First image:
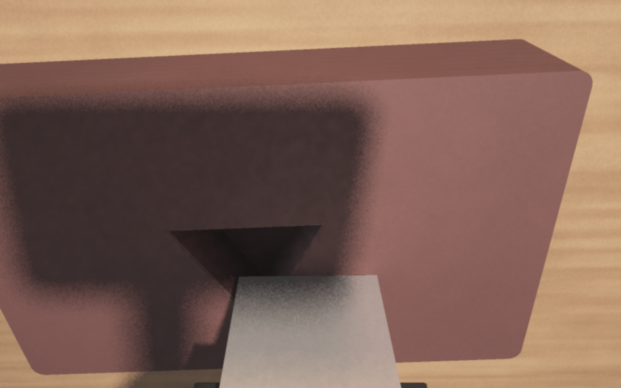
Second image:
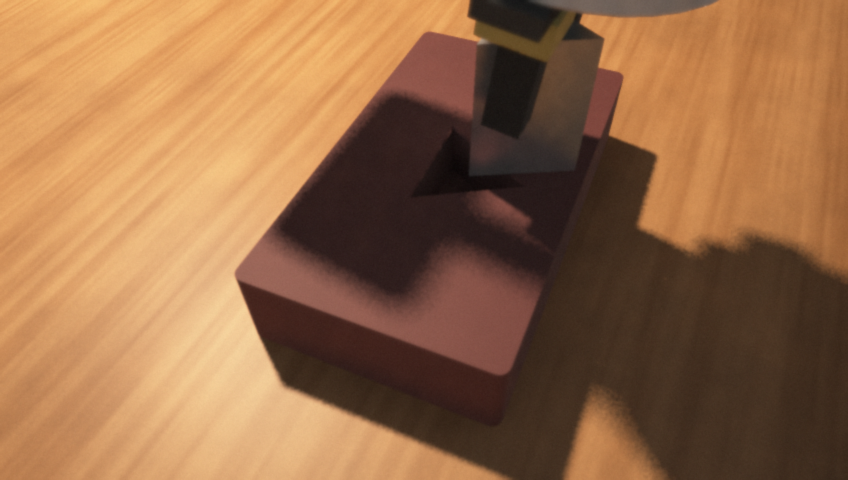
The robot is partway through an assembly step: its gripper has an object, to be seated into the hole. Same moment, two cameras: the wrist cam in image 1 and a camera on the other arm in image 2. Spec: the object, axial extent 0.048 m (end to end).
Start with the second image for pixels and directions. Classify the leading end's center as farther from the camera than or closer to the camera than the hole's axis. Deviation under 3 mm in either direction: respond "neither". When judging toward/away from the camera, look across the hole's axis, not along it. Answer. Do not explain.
farther
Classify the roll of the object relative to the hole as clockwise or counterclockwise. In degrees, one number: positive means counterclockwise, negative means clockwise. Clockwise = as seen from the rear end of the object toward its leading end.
-2.6
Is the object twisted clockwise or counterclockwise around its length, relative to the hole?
clockwise
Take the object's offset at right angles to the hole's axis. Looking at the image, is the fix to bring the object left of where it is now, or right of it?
The fix is to bring it left.
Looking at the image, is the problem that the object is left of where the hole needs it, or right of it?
It's right of it.
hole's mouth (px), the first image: [250, 264]
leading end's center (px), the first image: [308, 305]
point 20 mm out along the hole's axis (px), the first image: [239, 323]
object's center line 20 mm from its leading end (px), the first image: [309, 368]
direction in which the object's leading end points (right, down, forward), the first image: [-0.02, -0.51, 0.86]
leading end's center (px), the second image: [516, 152]
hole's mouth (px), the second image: [462, 168]
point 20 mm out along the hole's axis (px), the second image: [464, 120]
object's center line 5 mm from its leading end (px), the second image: [518, 141]
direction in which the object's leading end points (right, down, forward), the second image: [0.01, 0.66, 0.75]
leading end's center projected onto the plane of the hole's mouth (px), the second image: [516, 153]
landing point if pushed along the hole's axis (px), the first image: [308, 304]
